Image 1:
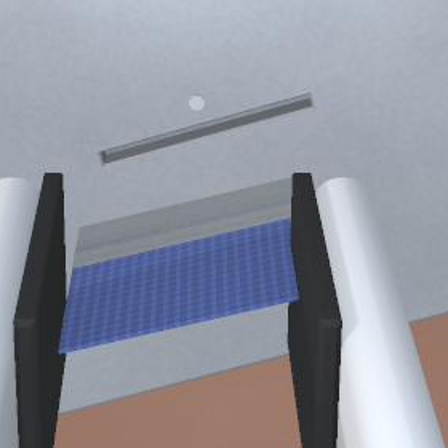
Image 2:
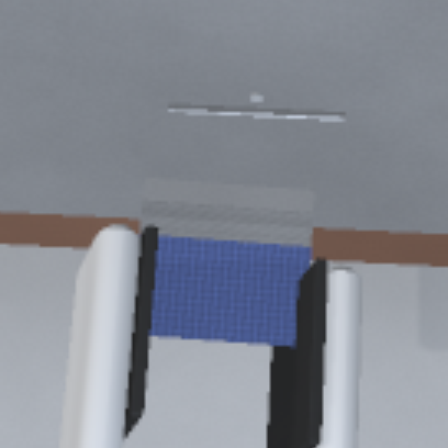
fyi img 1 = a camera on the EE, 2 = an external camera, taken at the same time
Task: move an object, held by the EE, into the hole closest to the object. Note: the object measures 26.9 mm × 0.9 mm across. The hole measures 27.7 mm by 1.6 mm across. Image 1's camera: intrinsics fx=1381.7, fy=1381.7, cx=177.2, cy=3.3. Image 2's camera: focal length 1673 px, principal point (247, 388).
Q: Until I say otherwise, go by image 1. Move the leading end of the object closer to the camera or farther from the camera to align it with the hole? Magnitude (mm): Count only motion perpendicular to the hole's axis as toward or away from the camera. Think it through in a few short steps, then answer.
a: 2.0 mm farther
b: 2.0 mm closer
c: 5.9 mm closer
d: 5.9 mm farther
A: Image 1: leading end at (187, 205), hole at (205, 130)
Image 2: leading end at (229, 185), hole at (256, 112)
Let g be the gap along the axis, d the offset away from image 1's camera, and s the offset to the right in image 1
s ≈ -1.8 mm
In image 1 it looks 9.0 mm out along the axis: 0.32 g + 0.95 d + 0.02 s = 9.0
In image 2 it looks 11.7 mm out along the axis: 0.8 g + 0.57 d + 0.18 s = 11.7
Solving: g = 10.9 mm, d = 5.9 mm
Answer: c
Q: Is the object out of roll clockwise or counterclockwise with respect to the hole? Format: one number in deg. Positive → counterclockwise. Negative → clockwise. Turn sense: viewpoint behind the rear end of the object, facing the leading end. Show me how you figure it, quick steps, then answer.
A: Across its leading end, its midline runs from (82, 229) to (294, 179)
Matched to the hole, that would run from (83, 233) to (293, 176)
So it's rolled about 2° clockwise
Answer: -2
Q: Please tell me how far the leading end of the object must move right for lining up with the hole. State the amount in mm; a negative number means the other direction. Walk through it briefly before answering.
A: Leading end at (187, 205), hole at (205, 130)
Gap along the axis ≈ 10.9 mm
Pushed straight in, it lands at (189, 173)
Its miss has a component of 14.3 px left
Scale that way ≈ 7.85 px/mm
Offset = 14.3 / 7.85 = 1.8 mm
Answer: +1.8
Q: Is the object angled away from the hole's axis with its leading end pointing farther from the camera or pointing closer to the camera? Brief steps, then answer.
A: If it were straight, the object would be seen about 22° from end-on
It's seen about 26° from end-on
Its rear end leans 26 - 22 = 4° farther from the camera, so its leading end points closer to the camera
Answer: closer
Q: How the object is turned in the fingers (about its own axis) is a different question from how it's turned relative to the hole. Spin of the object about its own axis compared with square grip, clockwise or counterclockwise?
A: counterclockwise
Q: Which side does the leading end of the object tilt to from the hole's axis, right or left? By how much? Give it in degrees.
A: left, 1 deg
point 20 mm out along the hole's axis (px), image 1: (204, 186)
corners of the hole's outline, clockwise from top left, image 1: (100, 153), (309, 95), (312, 107), (103, 165)
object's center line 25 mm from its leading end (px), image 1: (185, 312)
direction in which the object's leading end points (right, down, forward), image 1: [0.02, -0.30, 0.95]
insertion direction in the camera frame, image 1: [0.03, -0.23, 0.97]
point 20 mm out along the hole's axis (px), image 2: (249, 217)
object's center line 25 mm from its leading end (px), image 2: (218, 327)
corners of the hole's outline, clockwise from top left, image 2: (169, 104), (343, 113), (343, 119), (169, 110)
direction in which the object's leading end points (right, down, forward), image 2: [0.06, -0.92, 0.39]
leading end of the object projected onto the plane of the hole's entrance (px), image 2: (233, 129)
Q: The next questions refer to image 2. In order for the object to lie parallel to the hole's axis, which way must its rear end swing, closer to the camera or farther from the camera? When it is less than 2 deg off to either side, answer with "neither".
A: closer
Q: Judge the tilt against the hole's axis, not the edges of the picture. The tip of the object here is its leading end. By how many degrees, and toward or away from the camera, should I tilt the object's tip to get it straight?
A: 4 degrees, away from the camera.
